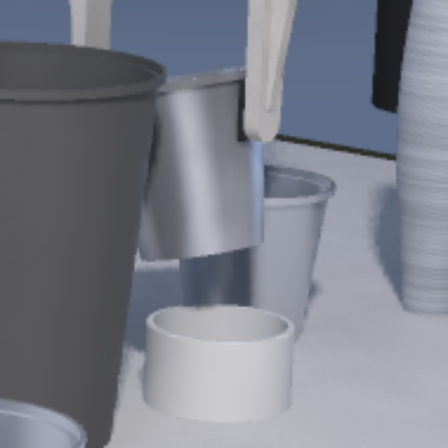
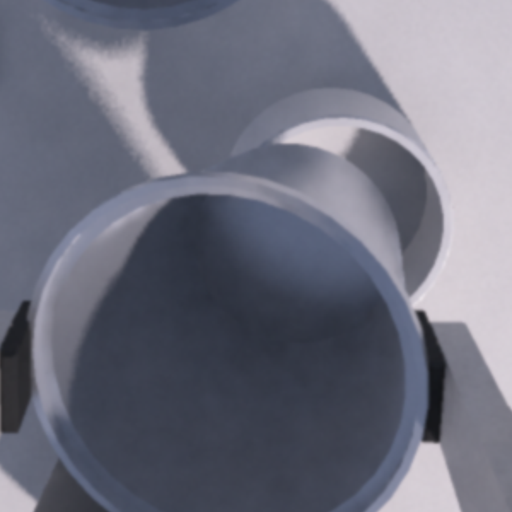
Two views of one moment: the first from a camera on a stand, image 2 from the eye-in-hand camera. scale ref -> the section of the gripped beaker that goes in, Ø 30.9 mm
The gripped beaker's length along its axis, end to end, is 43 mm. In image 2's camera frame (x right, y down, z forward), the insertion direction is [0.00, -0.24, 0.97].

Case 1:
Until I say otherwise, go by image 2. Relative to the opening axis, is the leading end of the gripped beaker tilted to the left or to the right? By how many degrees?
Right, 13 degrees
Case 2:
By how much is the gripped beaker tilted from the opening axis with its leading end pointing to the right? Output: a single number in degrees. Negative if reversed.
+13
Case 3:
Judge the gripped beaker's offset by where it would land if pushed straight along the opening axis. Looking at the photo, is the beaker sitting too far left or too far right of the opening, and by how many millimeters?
Too far left, 7.3 mm
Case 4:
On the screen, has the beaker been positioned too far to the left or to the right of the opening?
It has been positioned too far to the left.
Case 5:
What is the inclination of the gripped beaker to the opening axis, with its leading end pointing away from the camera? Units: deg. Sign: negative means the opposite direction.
+3
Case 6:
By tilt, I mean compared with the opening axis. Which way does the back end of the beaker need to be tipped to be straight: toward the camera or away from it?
The back end needs to be tipped away from the camera.
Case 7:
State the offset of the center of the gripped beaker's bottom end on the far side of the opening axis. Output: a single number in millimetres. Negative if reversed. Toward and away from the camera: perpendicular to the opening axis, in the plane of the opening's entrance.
-4.5
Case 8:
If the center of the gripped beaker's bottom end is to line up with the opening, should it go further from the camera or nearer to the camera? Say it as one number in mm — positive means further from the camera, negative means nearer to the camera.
+4.5
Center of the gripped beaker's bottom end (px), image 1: [202, 249]
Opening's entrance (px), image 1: [220, 322]
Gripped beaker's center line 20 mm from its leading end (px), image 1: [190, 170]
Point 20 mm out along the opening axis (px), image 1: [224, 243]
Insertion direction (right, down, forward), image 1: [-0.04, 0.97, 0.24]
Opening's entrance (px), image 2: [338, 227]
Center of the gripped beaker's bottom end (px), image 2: [292, 246]
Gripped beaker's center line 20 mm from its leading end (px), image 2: [262, 298]
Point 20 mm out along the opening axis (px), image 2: [350, 274]
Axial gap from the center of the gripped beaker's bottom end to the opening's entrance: 16.6 mm
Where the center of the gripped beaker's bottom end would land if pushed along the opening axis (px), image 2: [287, 210]
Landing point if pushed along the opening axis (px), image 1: [199, 314]
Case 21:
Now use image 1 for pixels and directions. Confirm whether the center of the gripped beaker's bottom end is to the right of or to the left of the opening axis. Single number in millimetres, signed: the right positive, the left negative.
-5.3
